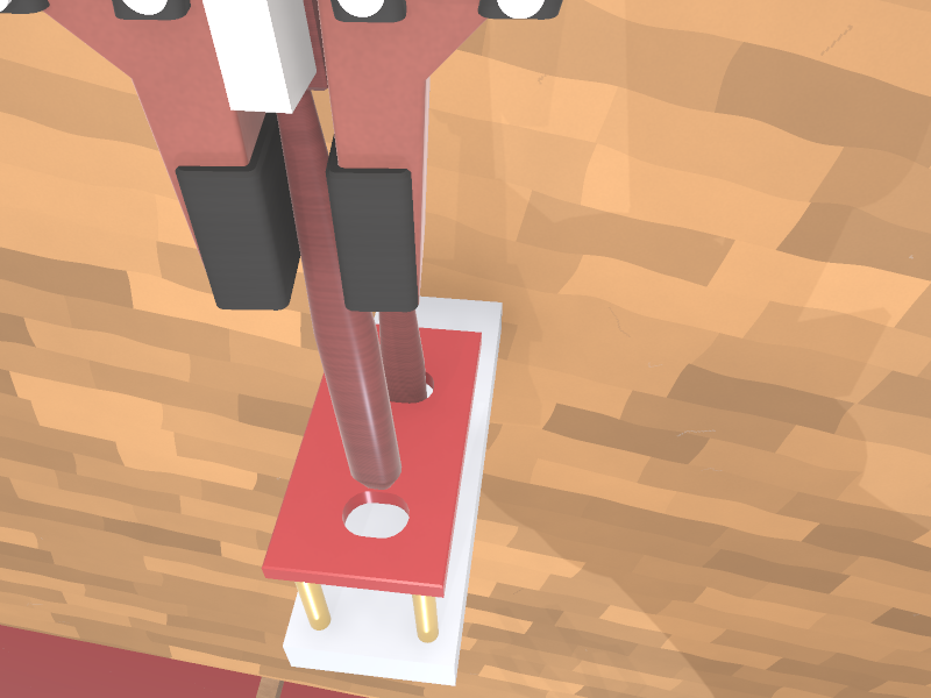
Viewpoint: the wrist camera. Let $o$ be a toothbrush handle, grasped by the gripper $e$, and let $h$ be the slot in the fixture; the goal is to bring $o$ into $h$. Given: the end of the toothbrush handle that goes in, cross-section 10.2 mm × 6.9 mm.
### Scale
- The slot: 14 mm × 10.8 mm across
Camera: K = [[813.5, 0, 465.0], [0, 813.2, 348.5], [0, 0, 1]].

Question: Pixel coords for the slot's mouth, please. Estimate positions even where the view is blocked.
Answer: [375, 514]
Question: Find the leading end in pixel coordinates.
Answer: [378, 480]
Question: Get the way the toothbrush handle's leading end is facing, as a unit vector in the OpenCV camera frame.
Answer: [0.05, 0.68, 0.73]
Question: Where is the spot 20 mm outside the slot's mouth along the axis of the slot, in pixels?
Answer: [365, 458]
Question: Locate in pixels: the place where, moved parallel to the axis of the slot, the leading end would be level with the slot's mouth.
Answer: [383, 511]
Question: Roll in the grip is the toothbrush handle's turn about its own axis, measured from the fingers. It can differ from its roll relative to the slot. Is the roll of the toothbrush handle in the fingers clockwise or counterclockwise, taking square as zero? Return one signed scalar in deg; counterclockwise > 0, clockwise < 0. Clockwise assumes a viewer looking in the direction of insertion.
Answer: -9
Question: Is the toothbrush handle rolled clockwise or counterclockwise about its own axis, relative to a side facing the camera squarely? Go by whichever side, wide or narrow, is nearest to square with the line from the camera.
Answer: Clockwise
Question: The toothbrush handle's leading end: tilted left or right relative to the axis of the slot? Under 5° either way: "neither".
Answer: neither
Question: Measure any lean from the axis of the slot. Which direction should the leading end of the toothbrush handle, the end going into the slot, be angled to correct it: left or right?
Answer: left
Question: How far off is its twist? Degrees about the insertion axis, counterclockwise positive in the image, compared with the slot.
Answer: -3
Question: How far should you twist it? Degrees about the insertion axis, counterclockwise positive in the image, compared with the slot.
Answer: +3
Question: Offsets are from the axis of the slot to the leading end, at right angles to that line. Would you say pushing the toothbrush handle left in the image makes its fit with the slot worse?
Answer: No
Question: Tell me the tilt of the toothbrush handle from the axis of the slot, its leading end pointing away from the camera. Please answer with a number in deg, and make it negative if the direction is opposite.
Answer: -1
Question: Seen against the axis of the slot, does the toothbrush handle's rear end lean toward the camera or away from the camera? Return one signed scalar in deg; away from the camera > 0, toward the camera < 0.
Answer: 1
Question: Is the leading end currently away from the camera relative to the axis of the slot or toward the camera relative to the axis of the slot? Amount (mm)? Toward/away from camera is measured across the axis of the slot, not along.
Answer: Away, 0.3 mm
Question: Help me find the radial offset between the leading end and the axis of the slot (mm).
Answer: 1.7 mm
